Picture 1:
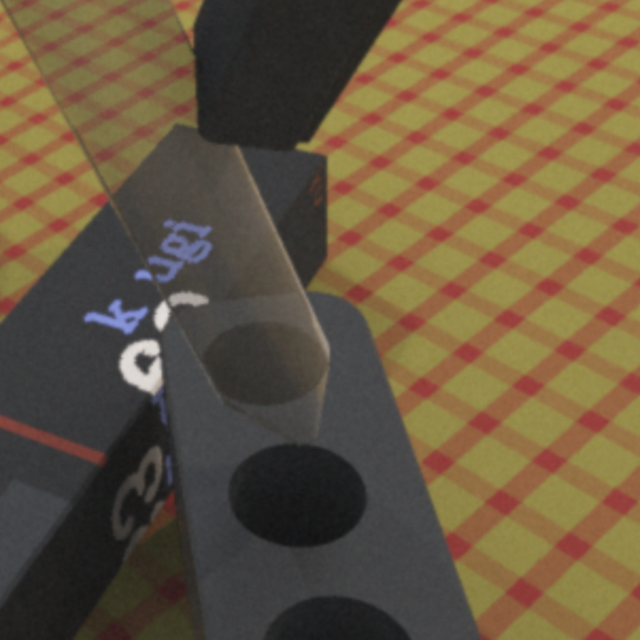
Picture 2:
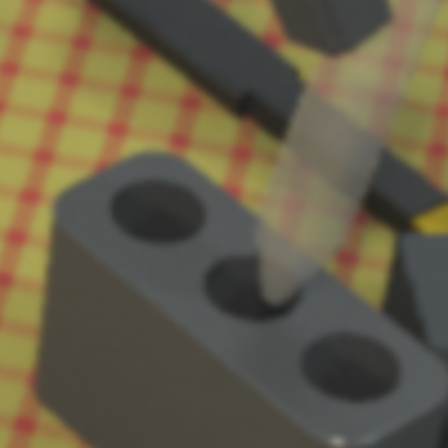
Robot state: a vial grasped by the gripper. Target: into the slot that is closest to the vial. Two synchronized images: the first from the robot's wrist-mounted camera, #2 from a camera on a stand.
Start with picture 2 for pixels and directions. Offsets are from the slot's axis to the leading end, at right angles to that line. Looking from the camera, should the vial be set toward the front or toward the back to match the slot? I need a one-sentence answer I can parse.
It should be set toward the back.

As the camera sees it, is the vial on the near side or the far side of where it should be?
the near side

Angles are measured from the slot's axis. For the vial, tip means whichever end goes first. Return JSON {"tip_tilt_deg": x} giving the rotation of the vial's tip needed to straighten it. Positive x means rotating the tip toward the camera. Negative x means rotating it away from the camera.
{"tip_tilt_deg": -14}

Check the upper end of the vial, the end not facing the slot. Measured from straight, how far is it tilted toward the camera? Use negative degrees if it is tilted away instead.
-14°

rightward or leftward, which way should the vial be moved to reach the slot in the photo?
leftward

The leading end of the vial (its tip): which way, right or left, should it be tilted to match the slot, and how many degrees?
Right, 10°

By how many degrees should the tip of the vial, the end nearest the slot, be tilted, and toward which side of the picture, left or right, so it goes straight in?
10° to the right

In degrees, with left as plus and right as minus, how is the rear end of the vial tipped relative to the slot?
-10°
